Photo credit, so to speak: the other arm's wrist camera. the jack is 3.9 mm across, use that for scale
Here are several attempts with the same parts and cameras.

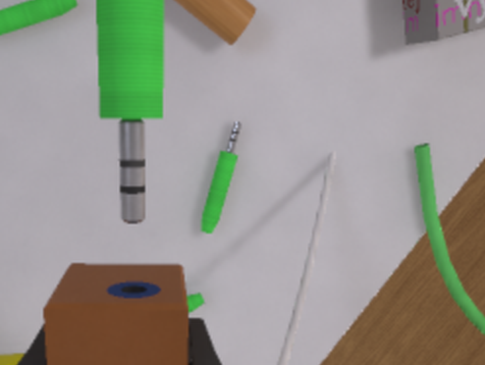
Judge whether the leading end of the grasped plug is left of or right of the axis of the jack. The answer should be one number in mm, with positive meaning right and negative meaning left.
0.0
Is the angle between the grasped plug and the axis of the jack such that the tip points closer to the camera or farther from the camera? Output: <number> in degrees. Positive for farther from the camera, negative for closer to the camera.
0.0
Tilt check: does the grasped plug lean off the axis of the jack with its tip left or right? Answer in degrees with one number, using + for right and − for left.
0.0

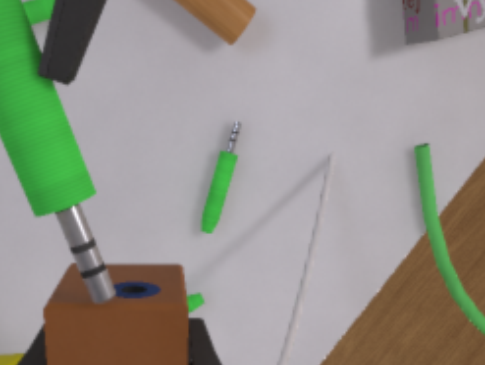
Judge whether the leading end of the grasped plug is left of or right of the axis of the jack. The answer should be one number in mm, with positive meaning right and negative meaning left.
-4.1
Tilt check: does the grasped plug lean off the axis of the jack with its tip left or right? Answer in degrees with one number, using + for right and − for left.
19.8

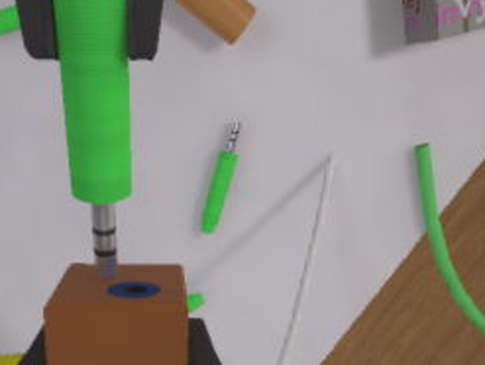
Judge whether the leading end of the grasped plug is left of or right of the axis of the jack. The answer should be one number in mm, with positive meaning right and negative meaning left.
-4.1
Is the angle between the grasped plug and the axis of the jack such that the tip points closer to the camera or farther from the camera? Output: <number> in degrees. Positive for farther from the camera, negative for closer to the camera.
15.8
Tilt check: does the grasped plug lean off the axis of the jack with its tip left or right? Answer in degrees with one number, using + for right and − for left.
1.0

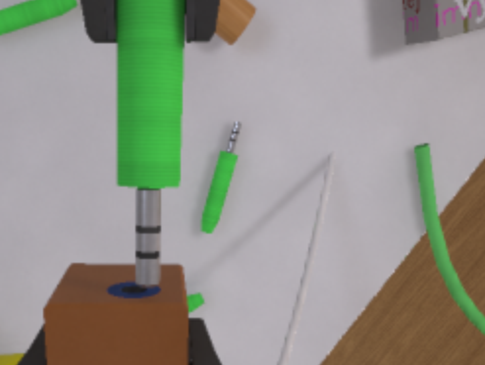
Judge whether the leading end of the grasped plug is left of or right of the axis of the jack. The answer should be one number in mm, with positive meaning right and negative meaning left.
2.0
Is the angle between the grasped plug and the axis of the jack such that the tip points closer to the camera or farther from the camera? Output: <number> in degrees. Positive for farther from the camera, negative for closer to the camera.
-3.6
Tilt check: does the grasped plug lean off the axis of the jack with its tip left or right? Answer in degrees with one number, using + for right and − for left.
-1.1

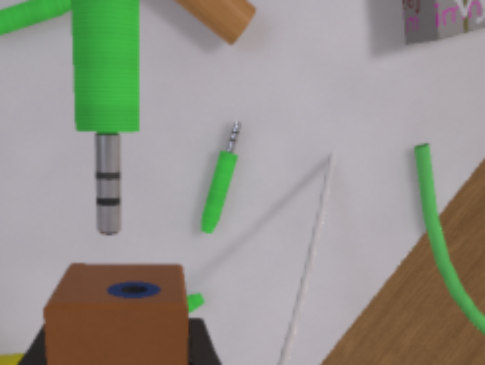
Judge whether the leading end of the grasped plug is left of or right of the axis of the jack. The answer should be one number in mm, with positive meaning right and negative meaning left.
-3.5
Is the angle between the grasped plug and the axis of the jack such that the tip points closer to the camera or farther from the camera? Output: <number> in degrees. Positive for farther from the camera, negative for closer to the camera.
0.0
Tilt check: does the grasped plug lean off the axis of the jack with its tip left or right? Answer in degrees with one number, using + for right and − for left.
-0.7

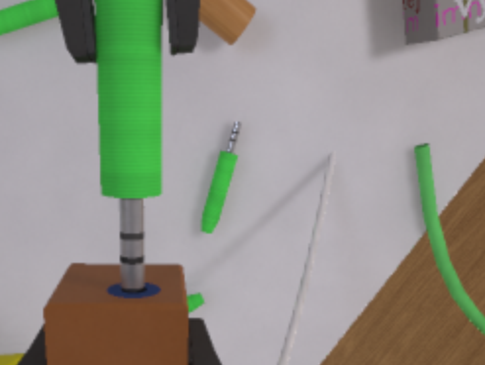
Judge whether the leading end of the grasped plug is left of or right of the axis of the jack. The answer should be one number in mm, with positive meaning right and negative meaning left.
-0.2
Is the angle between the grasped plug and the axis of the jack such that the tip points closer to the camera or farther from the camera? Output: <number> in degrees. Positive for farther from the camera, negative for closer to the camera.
-0.1
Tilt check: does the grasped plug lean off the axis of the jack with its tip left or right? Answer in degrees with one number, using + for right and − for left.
0.0

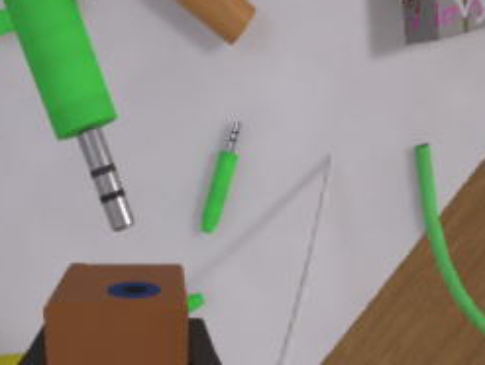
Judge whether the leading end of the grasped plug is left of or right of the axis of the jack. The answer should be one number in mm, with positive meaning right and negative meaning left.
-1.2
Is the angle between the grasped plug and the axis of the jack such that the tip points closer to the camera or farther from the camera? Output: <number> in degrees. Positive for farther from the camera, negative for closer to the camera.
-8.1
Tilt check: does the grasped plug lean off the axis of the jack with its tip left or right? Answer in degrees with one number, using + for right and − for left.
19.7

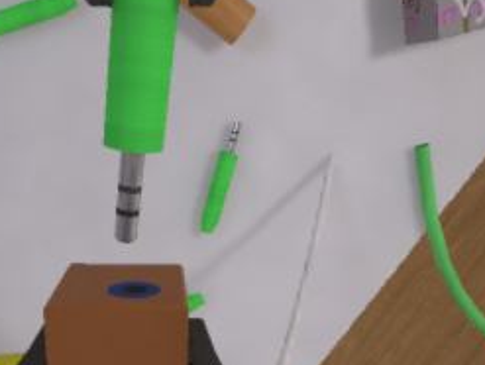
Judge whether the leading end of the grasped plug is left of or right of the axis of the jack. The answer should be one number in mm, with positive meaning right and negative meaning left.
-1.2
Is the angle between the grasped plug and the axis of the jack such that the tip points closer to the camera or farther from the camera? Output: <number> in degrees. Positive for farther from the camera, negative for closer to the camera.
6.8
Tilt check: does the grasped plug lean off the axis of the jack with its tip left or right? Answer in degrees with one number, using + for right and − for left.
-5.7
